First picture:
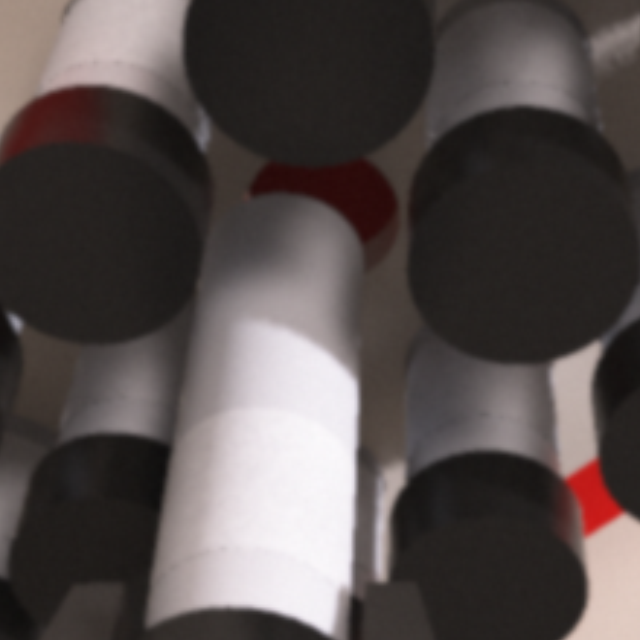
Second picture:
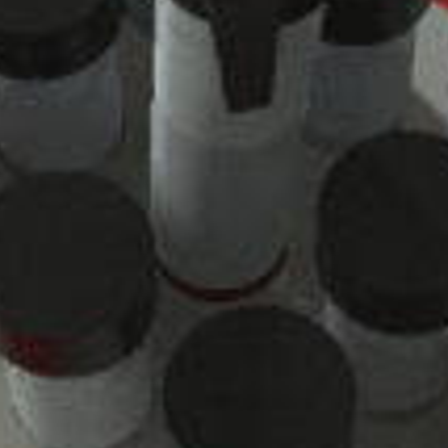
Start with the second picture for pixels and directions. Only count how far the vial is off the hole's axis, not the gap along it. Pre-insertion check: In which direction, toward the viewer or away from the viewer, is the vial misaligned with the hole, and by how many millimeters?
Toward the viewer, 3.4 mm

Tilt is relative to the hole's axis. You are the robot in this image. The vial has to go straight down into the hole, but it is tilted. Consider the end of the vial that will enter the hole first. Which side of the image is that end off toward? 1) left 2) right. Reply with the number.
1

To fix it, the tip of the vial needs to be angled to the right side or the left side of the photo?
It needs to be angled to the right side.
